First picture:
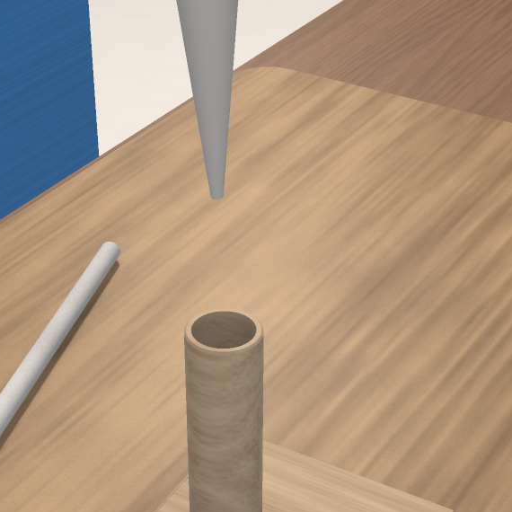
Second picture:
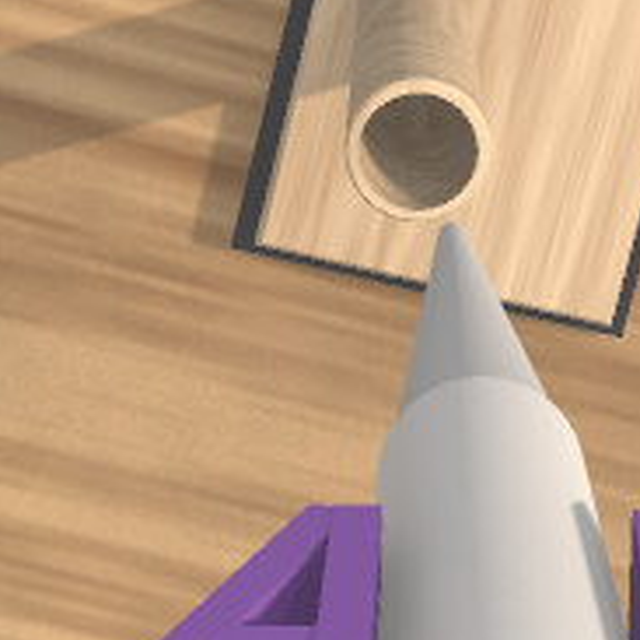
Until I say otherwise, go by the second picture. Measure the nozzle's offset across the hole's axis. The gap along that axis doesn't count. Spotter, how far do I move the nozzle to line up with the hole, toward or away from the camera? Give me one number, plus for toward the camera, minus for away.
-1.6 mm
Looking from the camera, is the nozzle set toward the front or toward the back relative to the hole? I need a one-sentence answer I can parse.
It is set toward the front.
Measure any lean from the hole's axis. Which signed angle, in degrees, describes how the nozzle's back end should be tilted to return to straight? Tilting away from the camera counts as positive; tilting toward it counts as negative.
+1.9°
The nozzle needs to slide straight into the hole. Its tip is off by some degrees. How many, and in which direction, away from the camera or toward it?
1.9 degrees, away from the camera.
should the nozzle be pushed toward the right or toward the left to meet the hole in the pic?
toward the left
